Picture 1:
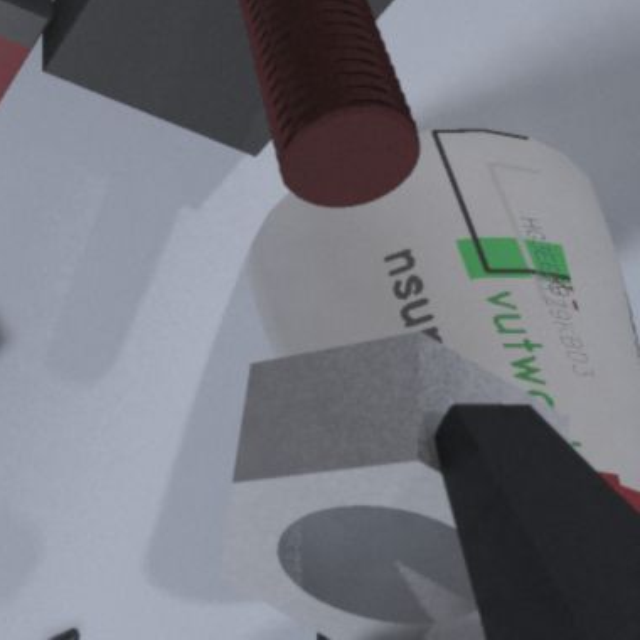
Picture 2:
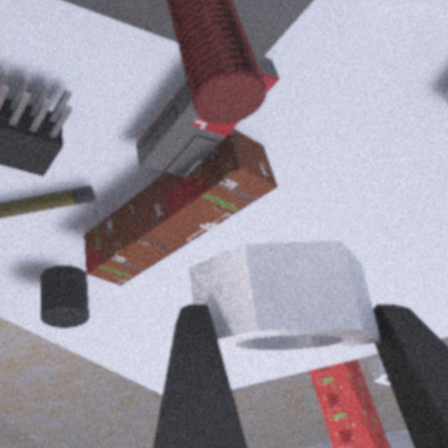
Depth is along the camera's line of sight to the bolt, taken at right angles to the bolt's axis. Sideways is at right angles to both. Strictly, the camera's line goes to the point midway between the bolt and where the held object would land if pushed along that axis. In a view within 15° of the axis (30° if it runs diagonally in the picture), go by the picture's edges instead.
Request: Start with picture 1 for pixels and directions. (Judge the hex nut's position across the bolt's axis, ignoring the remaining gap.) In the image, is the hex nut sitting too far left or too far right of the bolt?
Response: Left

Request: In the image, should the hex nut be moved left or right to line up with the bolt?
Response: Right

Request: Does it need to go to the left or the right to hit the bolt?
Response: right

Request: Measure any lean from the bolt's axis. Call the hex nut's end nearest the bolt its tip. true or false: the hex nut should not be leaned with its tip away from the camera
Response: true

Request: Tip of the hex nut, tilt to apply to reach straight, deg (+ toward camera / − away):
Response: 7°

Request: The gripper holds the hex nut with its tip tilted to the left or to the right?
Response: The tip is tilted to the right.
